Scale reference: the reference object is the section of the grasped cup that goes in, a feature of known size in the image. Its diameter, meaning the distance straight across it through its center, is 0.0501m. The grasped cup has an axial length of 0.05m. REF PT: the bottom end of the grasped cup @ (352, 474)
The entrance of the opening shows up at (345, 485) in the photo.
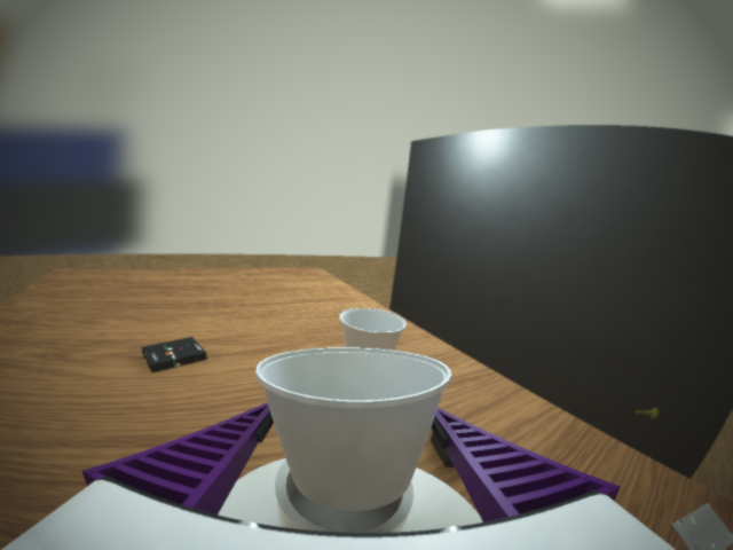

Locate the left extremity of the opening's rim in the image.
(287, 474)
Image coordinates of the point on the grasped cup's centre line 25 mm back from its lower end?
(352, 425)
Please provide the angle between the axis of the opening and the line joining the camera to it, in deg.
39
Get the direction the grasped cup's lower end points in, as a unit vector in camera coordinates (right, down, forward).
[-0.02, 1.00, -0.03]
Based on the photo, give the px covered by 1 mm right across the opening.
2.3
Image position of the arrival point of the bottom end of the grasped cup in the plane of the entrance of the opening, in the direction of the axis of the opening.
(350, 485)
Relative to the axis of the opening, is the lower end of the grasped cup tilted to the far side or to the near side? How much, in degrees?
14° to the near side
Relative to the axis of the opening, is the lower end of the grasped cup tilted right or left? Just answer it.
right
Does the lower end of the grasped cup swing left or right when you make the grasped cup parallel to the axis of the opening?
left
